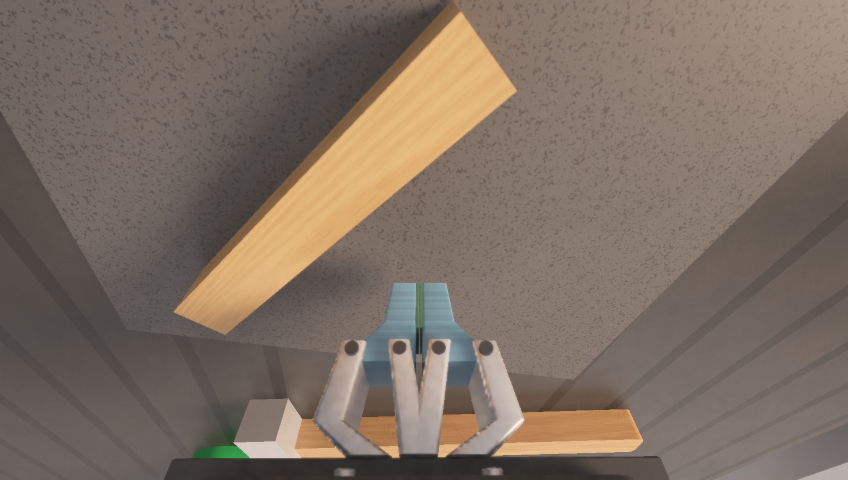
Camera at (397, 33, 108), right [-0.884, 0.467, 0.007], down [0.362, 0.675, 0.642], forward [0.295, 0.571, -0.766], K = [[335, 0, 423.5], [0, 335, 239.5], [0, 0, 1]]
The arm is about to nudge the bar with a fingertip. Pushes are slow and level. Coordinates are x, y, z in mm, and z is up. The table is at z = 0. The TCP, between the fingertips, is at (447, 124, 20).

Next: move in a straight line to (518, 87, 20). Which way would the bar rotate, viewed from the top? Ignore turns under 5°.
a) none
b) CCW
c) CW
c

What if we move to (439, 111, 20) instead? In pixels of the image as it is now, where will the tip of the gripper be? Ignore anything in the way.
(422, 271)

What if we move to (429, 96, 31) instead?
(425, 256)
